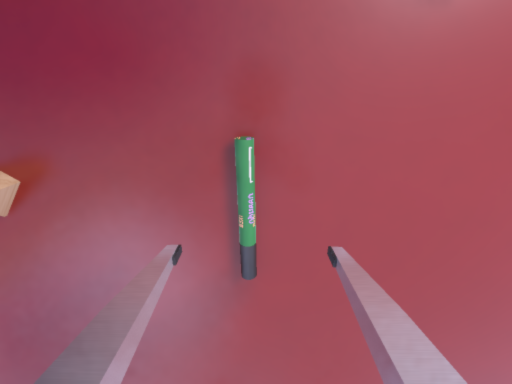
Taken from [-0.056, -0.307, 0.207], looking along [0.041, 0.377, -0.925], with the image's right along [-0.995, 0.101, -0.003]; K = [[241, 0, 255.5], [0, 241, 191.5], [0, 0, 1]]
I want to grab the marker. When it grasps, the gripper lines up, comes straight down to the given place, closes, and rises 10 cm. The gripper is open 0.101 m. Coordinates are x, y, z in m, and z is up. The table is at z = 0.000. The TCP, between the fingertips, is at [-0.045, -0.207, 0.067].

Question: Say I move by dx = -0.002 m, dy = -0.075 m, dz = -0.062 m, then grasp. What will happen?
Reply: The fingers miss it, and close on air.

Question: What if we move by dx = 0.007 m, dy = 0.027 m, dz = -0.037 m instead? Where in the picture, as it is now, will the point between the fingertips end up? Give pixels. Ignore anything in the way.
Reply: [250, 250]

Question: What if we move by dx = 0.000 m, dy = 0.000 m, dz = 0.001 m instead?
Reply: [255, 249]

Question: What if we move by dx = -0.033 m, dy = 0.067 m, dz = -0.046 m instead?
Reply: [295, 274]

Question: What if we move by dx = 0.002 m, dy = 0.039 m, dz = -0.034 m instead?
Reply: [256, 262]
